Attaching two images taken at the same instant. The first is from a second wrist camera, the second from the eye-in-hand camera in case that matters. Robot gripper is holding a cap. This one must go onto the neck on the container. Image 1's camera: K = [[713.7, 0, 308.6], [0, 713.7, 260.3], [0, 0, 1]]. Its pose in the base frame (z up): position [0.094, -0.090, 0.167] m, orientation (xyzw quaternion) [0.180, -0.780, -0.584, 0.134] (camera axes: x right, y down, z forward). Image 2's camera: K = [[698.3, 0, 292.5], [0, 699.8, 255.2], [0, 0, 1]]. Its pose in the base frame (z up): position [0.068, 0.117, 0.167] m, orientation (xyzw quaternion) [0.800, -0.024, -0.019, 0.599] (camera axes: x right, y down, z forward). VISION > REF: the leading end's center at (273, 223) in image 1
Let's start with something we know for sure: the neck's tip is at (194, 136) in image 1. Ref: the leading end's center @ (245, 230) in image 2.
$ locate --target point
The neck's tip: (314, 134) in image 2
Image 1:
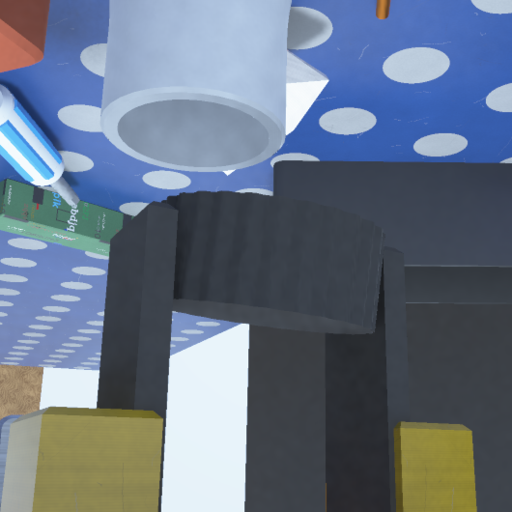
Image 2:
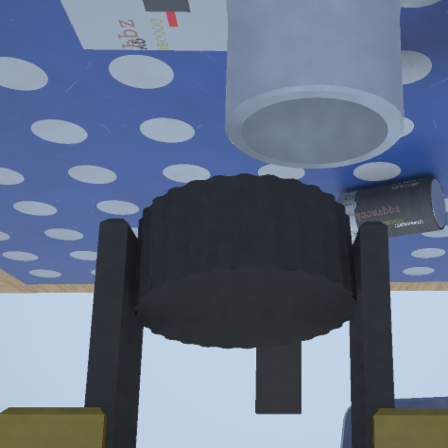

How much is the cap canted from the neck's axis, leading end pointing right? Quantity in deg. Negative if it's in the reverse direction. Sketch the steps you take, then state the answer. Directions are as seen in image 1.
Leading end at (273, 223)
10 mm back along its center line: (264, 286)
If it were straight, that would be at (272, 285)
The difference has a component of 7.3 px left
At about 6.55 px/mm, that's 7.3 / 6.55 = 1.1 mm
Its tail end leans asin(1.1 / 10) = 6° that way, so its leading end points right
Answer: +6
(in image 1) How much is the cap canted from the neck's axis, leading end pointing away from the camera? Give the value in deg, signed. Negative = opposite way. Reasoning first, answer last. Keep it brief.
If it were straight, the cap would be seen about 71° from end-on
It's seen about 78° from end-on
Its tail end leans 78 - 71 = 7° farther from the camera, so its leading end points closer to the camera
Answer: -7
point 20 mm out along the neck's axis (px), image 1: (188, 255)
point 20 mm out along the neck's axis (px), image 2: (315, 250)
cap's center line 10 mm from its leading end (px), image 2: (246, 285)
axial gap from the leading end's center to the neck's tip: 14.6 mm
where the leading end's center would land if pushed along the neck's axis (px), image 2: (247, 149)
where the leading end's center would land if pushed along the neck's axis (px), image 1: (274, 137)
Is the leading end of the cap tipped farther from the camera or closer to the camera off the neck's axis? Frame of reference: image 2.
farther
